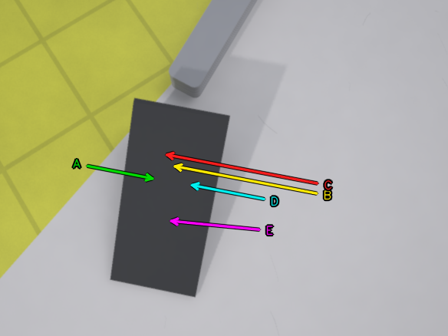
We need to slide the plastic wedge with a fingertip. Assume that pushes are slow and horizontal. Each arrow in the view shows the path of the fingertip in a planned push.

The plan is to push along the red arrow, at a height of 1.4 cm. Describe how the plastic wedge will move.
It slides, and turns counterclockwise by about 35° (seen from above).
